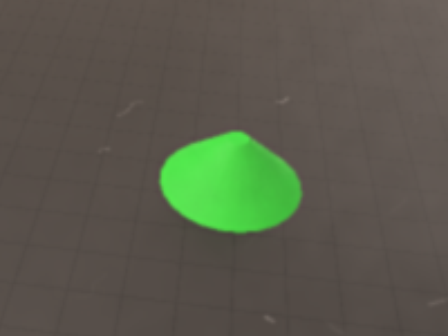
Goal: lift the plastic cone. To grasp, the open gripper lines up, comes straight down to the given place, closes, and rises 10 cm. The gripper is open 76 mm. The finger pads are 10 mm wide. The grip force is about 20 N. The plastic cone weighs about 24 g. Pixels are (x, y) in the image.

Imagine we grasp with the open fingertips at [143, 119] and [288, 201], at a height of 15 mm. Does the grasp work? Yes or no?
No
